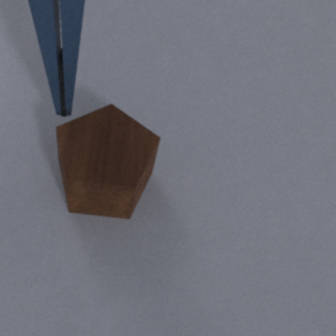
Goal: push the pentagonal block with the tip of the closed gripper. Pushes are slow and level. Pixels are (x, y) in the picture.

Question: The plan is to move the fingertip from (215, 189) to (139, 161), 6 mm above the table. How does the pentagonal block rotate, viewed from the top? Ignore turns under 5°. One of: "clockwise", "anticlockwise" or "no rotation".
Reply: anticlockwise
